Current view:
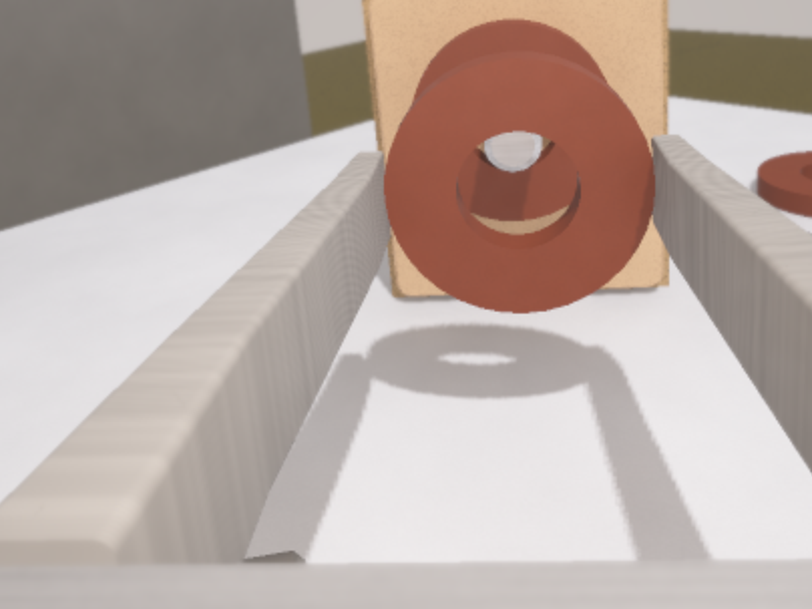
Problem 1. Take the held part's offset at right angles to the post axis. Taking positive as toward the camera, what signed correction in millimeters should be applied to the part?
-2.0 mm
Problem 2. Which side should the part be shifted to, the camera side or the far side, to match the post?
The far side, 2.0 mm.
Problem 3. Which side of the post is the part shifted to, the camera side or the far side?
The camera side, 2.0 mm.
